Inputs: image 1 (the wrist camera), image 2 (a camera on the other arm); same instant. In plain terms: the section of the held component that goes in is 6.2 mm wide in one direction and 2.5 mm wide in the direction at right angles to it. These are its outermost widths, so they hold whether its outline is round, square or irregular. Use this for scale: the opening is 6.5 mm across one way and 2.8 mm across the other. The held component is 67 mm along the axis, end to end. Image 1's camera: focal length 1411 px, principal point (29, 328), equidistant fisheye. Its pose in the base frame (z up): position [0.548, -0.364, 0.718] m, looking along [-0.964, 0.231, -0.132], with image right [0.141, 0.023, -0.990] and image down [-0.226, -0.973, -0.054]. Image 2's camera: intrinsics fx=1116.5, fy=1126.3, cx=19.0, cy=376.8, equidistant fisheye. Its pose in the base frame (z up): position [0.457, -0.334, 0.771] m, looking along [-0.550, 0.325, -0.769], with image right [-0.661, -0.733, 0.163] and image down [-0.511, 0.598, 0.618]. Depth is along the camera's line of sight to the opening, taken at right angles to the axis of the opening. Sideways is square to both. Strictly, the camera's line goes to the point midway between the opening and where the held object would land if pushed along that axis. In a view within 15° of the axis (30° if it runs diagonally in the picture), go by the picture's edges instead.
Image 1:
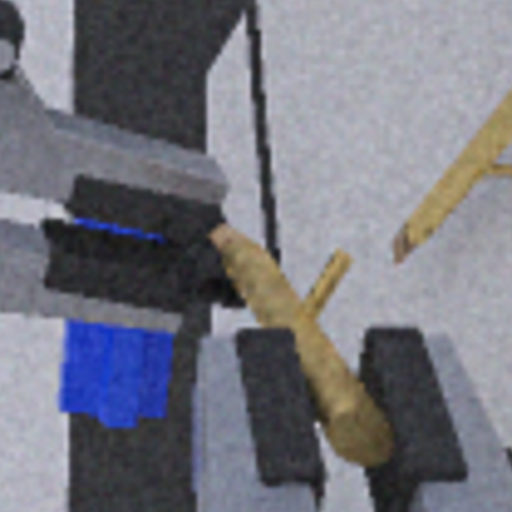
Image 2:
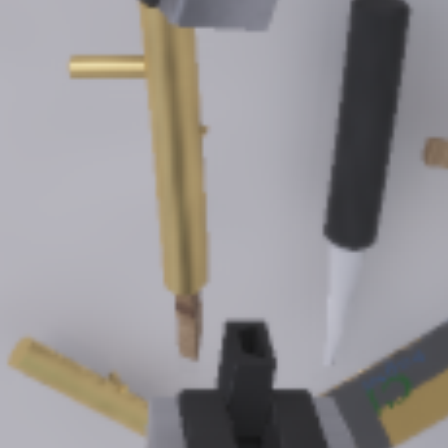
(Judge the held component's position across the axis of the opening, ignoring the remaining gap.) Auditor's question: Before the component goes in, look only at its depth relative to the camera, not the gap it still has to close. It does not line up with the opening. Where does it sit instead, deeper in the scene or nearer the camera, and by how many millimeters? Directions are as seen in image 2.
Nearer the camera, 2.9 mm
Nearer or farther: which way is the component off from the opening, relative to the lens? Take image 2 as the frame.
Nearer
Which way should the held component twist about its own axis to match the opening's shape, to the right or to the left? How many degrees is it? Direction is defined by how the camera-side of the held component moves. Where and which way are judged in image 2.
Hard to tell from this view: probably between 4° right and 33° right. A closer look or another angle would help.
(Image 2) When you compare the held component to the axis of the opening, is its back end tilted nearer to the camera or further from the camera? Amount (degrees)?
nearer, 6°
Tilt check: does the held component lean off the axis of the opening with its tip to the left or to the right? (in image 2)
right
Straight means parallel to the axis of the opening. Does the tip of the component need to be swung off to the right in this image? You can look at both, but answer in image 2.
No.
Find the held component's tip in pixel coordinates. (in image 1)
(231, 237)
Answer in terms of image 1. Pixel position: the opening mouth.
(220, 288)
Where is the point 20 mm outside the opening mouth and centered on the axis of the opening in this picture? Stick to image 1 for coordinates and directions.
(250, 360)
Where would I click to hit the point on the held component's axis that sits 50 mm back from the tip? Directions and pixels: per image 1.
(319, 372)
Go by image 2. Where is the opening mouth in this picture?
(250, 341)
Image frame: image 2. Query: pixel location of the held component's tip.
(190, 344)
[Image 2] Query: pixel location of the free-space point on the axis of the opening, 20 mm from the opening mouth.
(271, 205)
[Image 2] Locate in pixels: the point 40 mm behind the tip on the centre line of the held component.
(170, 55)
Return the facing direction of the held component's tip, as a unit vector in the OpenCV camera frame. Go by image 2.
[0.14, 0.72, 0.68]
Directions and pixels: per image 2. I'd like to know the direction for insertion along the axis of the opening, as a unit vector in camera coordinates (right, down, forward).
[0.00, 0.77, 0.64]
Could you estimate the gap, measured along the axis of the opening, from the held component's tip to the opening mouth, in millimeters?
0.4 mm
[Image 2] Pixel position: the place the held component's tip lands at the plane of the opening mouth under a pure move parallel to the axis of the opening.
(190, 347)
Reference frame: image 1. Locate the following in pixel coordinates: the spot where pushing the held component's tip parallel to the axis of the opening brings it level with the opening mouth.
(231, 236)
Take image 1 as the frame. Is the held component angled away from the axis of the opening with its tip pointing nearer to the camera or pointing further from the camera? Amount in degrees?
further, 9°
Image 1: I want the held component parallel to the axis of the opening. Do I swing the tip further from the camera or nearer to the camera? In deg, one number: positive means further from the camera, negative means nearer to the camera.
-9
